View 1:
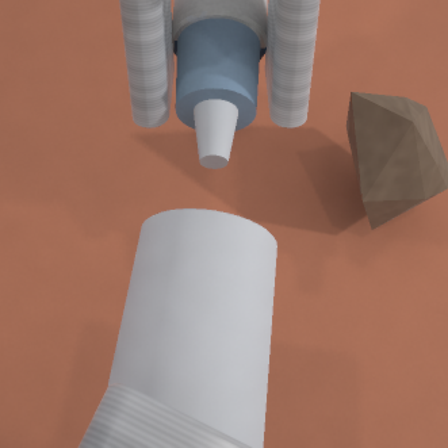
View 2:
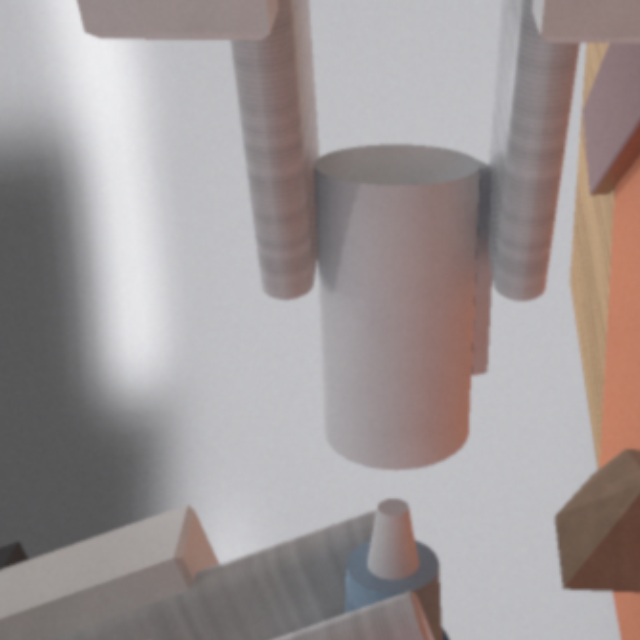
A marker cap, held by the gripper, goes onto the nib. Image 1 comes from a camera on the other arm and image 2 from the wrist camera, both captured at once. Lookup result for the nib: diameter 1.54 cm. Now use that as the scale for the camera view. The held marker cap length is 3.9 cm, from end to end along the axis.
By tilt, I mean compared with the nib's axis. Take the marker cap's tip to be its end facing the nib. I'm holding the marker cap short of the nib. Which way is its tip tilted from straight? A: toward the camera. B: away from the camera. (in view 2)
B
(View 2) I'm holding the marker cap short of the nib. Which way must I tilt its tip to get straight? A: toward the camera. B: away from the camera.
A
